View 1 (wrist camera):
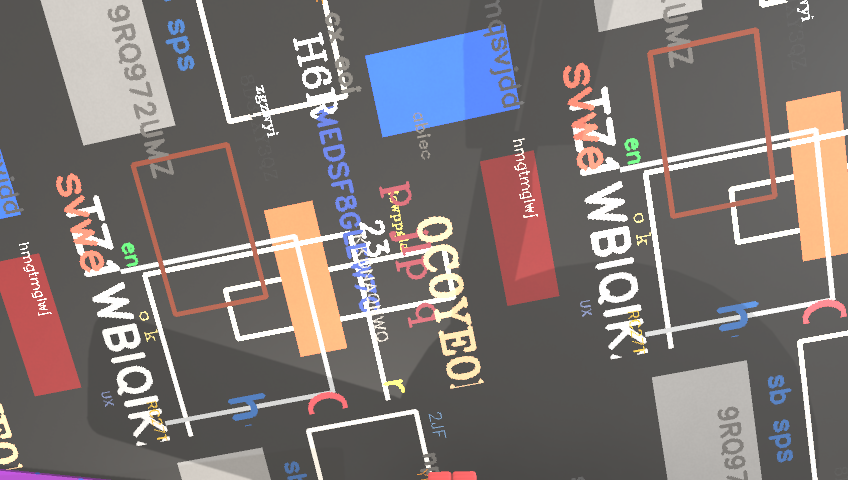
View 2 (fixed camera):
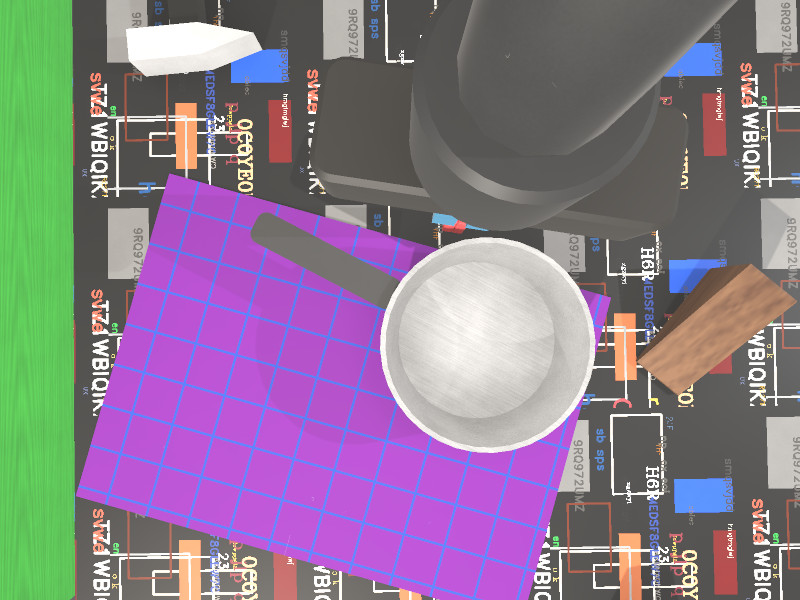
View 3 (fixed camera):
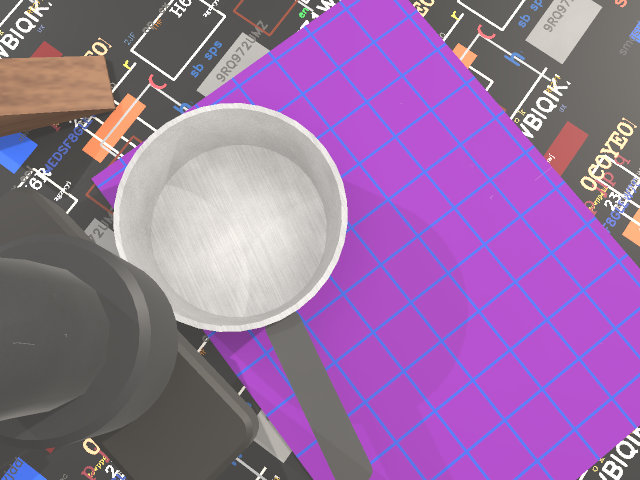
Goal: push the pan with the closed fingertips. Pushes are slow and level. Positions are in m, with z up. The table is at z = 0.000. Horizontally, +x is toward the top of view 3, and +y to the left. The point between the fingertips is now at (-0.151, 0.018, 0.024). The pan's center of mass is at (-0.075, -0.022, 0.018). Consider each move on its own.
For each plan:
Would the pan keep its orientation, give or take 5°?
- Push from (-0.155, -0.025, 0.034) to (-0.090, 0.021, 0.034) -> No
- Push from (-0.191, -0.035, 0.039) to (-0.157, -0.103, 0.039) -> No
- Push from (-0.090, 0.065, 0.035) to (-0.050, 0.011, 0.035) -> No
